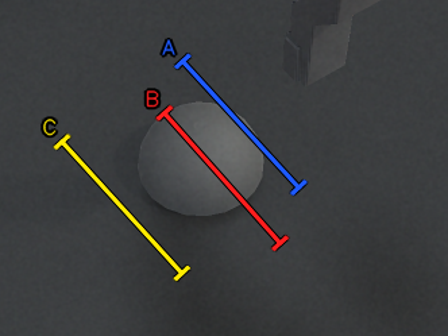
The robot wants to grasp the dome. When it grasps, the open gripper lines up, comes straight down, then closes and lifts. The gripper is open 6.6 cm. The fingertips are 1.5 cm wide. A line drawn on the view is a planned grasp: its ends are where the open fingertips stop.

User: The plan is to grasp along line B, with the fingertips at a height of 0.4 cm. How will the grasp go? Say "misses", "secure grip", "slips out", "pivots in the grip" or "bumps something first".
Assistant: secure grip
